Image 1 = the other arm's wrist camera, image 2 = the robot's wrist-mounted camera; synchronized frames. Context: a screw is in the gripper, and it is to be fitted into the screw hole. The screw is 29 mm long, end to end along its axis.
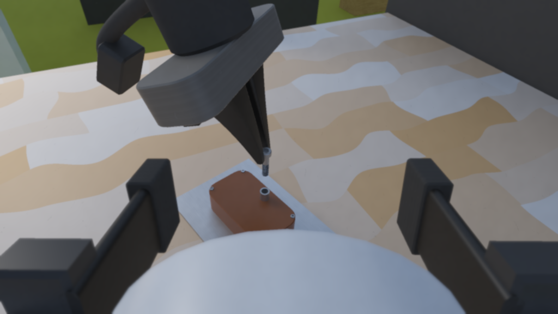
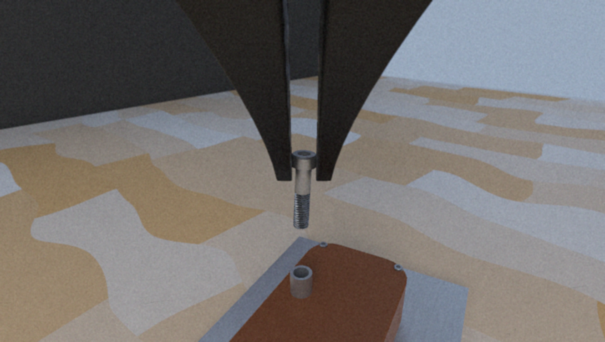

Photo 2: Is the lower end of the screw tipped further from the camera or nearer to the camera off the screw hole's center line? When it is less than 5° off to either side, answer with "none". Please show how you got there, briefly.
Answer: If it were straight, the screw would be seen about 58° from end-on
It's seen about 59° from end-on
Its top leans 59 - 58 = 1° further from the camera, so its lower end points nearer to the camera
=> none
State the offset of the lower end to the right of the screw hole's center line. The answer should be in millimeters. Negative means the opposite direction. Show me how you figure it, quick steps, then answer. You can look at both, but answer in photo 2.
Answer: Lower end at [300, 225], screw hole at [301, 272]
Gap along the axis ≈ 22.3 mm
Pushed straight in, it lands at [301, 272]
Its miss has a component of 0.0 px to the left
Scale that way ≈ 2.45 px/mm
Offset = 0.0 / 2.45 = 0.0 mm
=> 0.0
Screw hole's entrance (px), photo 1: [264, 191]
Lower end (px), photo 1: [265, 174]
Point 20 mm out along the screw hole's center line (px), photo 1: [265, 176]
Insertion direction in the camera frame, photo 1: [-0.04, 0.74, 0.67]
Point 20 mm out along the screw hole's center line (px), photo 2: [300, 231]
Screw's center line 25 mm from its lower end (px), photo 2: [303, 165]
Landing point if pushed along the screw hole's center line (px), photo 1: [264, 191]
